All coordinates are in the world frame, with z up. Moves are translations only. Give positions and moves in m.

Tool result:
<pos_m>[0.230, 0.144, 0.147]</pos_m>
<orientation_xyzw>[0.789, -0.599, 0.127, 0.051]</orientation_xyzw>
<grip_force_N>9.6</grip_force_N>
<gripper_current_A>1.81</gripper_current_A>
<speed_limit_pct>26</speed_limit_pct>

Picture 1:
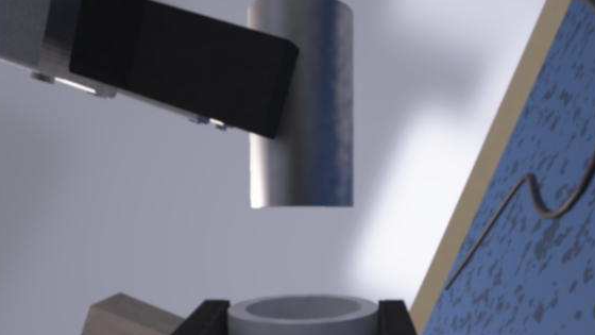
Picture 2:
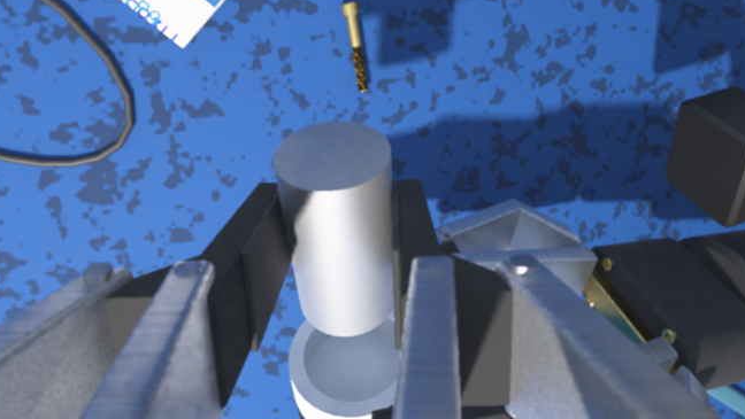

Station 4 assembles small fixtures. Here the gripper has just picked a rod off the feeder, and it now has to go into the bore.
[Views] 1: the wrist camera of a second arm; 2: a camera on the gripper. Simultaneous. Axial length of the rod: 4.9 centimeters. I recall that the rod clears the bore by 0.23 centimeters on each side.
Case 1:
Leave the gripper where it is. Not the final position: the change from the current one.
[0.000, 0.000, 0.000]
